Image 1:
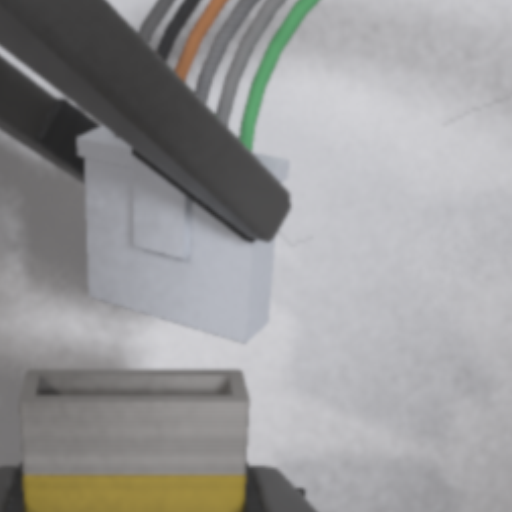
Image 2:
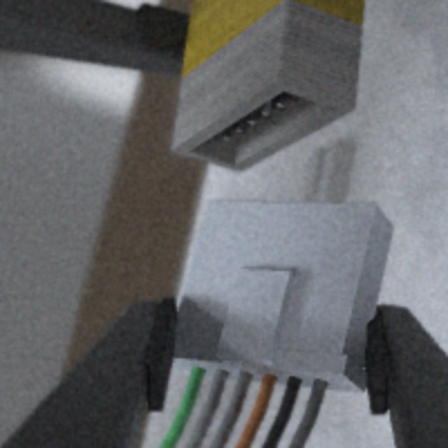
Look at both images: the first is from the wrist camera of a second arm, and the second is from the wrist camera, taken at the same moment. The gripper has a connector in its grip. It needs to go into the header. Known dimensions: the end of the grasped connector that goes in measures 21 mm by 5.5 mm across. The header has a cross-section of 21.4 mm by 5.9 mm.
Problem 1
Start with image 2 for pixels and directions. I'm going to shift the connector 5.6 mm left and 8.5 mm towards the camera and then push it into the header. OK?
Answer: Not yet. Swing the connector's back end 8° right and 4° away from the camera, pivoting on its leading end. Turn it 33° counterclockwise, as seen from its back end. Then make that move, and guide it straight in.
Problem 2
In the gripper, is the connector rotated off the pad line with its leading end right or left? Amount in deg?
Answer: 13° right
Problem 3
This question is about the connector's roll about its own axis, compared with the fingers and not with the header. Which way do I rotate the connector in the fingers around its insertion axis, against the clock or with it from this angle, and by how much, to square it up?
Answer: With the clock, 27°
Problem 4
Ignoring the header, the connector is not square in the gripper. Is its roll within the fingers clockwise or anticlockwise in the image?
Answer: Anticlockwise
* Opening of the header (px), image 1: (134, 385)
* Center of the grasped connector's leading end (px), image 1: (176, 311)
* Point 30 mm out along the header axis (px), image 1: (134, 102)
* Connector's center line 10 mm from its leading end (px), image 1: (178, 231)
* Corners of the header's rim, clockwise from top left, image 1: (40, 375), (228, 375), (233, 395), (35, 395)
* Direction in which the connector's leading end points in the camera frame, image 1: [0.00, 0.83, 0.56]
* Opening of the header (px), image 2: (257, 131)
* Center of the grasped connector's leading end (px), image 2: (300, 211)
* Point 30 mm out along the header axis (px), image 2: (224, 412)
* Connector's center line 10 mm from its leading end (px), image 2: (279, 293)
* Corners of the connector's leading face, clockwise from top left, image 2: (209, 198), (376, 201), (394, 224), (231, 220)
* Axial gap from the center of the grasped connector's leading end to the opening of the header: 5.5 mm
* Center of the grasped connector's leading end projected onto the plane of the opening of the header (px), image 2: (304, 165)
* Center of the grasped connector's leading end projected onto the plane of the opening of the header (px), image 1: (175, 355)
